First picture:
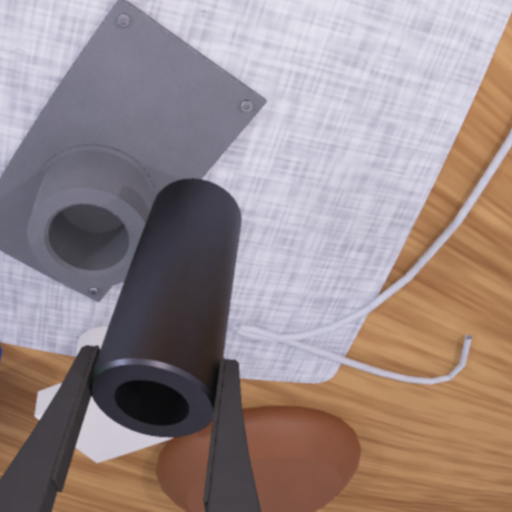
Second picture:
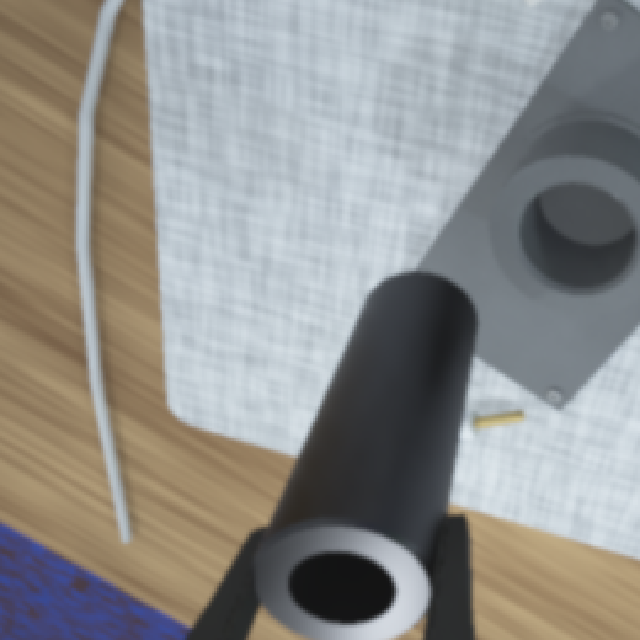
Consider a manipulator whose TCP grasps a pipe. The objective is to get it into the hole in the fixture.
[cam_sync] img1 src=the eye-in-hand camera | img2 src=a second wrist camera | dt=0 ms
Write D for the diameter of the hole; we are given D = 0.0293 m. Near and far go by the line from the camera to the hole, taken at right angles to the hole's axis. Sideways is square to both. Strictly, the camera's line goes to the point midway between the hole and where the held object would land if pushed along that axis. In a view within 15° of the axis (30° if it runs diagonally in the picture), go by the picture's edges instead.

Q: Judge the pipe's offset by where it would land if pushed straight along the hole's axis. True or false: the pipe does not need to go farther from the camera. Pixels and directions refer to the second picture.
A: True
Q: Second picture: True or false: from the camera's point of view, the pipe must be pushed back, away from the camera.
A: False
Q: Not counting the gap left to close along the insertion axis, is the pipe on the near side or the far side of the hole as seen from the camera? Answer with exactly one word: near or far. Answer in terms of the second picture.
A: far
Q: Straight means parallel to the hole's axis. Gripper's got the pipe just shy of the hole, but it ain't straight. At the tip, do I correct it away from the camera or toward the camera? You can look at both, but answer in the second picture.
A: Toward
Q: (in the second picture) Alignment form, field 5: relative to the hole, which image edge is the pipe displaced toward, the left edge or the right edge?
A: Left edge
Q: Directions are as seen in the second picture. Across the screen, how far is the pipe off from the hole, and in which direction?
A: 25.3 mm to the left
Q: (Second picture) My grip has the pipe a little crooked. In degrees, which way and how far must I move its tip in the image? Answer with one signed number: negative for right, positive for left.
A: -9.9°
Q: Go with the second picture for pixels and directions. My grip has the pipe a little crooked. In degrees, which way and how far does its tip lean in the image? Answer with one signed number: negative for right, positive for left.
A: 9.9°
